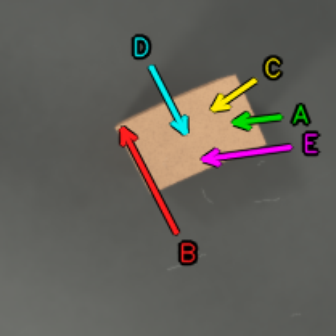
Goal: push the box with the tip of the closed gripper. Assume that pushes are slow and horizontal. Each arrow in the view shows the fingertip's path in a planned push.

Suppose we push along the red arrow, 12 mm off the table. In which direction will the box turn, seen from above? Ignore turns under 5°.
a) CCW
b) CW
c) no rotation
b
